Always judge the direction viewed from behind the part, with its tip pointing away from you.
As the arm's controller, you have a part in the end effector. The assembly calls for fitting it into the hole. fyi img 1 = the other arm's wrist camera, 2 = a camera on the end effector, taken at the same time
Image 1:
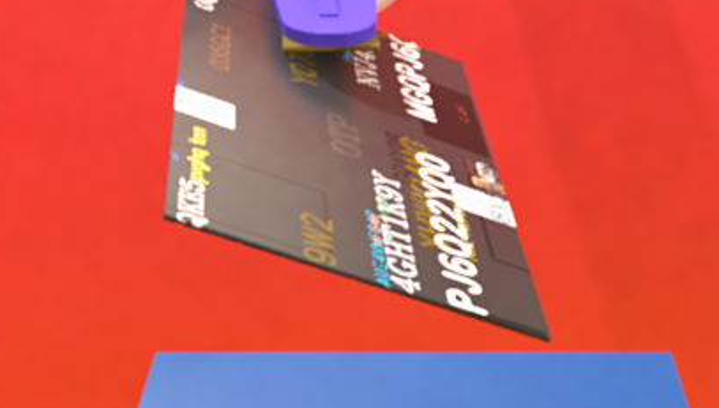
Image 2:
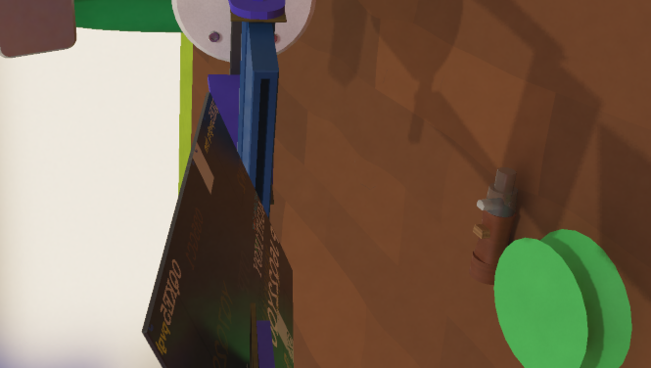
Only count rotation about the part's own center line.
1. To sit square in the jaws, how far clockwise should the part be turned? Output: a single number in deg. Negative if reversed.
+23
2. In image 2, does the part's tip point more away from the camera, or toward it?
away
